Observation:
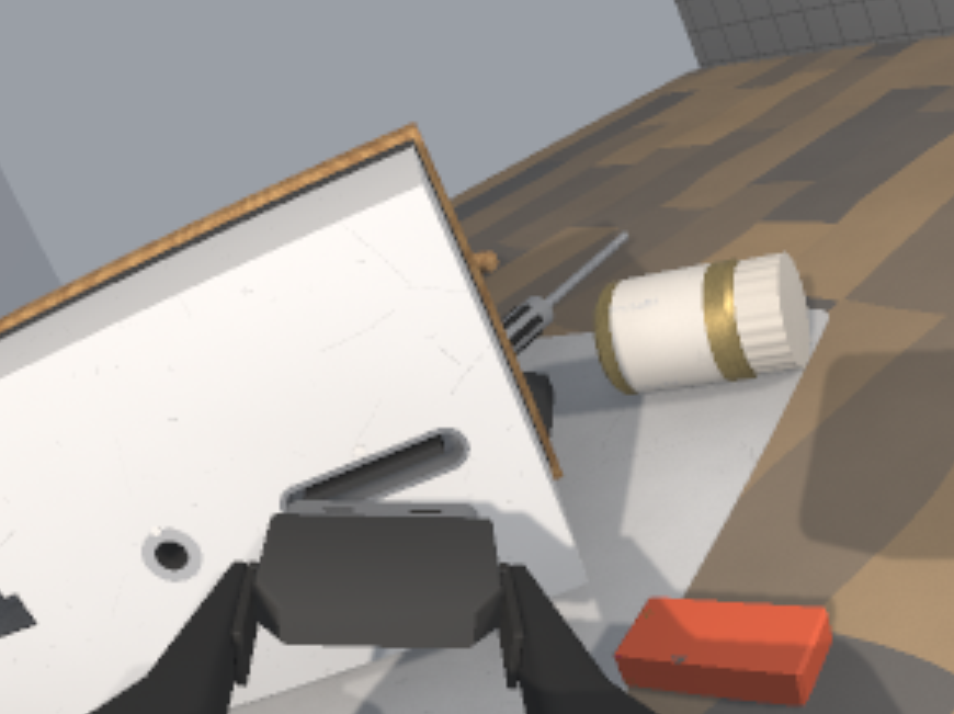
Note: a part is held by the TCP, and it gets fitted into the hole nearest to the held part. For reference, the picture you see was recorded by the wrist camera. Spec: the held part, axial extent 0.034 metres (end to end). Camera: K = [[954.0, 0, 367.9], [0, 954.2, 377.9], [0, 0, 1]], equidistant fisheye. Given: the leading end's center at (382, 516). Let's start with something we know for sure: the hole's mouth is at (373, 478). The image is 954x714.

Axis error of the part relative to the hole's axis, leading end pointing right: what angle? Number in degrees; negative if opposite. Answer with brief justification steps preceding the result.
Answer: Leading end at (382, 516)
30 mm back along its center line: (377, 615)
If it were straight, that would be at (381, 613)
The difference has a component of 4.5 px left
At about 6.67 px/mm, that's 4.5 / 6.67 = 0.7 mm
Its rear end leans asin(0.7 / 30) = 1° that way, so its leading end points right
Answer: 1

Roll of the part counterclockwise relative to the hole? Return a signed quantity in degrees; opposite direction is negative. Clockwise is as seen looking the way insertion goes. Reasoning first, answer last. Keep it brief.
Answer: Across its leading end, its midline runs from (287, 514) to (476, 518)
Matched to the hole, that would run from (297, 547) to (470, 483)
So it's rolled about 24° clockwise
Answer: -24

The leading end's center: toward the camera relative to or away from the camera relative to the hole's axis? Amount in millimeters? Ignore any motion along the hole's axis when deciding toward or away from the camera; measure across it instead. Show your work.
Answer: Leading end at (382, 516), hole at (373, 478)
Gap along the axis ≈ 7.0 mm
Pushed straight in, it lands at (382, 497)
Its miss has a component of 19.6 px away from the camera
Scale that way ≈ 4.83 px/mm
Offset = 19.6 / 4.83 = 4.1 mm
Answer: 4.1 mm away

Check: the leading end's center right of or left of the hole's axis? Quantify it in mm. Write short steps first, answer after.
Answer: Leading end at (382, 516), hole at (373, 478)
Gap along the axis ≈ 7.0 mm
Pushed straight in, it lands at (382, 497)
Its miss has a component of 9.2 px right
Scale that way ≈ 5.46 px/mm
Offset = 9.2 / 5.46 = 1.7 mm
Answer: 1.7 mm right

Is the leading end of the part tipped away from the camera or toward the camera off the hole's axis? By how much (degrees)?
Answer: 1° toward

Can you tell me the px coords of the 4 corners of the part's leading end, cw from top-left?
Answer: (286, 499), (477, 502), (476, 533), (288, 529)

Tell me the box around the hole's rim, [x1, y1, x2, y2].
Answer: [281, 428, 467, 525]

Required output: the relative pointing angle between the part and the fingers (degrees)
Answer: 1
